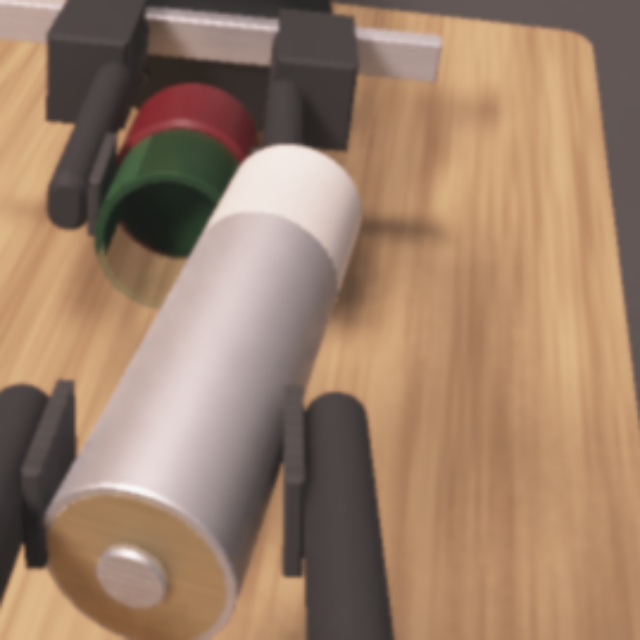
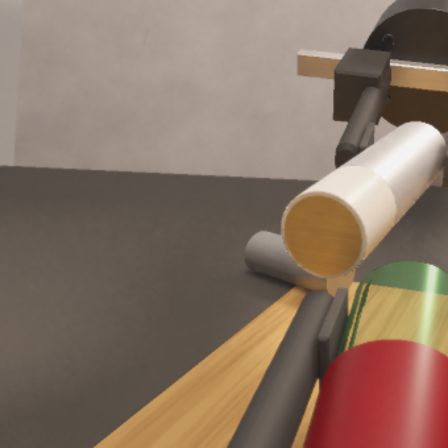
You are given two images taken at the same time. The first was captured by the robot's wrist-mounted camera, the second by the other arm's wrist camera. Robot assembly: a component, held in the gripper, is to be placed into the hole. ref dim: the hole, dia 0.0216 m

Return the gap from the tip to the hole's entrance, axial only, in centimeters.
0.76 cm
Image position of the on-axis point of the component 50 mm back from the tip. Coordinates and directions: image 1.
(197, 428)
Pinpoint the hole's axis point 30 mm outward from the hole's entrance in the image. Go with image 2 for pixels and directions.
(422, 226)
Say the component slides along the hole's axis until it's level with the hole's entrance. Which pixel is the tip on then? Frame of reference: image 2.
(313, 257)
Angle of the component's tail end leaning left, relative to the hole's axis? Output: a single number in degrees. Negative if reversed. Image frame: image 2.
-15
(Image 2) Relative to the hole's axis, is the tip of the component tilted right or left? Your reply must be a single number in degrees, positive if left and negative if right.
15
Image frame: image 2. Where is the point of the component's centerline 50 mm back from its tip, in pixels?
(397, 169)
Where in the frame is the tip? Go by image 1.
(296, 203)
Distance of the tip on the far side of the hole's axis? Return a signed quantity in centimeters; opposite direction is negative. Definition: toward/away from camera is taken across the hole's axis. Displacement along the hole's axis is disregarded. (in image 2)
-0.67
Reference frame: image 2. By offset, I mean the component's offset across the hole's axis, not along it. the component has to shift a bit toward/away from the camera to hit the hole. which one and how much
away, 6.7 mm
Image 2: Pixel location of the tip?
(322, 235)
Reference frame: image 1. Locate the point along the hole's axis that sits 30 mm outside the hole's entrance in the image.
(143, 331)
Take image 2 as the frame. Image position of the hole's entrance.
(410, 305)
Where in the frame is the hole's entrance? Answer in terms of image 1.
(167, 242)
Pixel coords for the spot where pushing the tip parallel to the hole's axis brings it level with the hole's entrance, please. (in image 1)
(296, 186)
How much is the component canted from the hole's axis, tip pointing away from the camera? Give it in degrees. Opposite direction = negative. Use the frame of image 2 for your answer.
-8
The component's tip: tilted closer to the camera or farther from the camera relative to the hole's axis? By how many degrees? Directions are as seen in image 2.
Closer, 8°
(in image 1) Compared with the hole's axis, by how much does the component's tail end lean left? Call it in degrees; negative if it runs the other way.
12
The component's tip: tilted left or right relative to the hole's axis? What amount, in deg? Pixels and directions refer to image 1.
Right, 12°
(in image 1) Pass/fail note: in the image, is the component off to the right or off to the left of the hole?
Off to the right
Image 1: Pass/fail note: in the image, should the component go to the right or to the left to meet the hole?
To the left
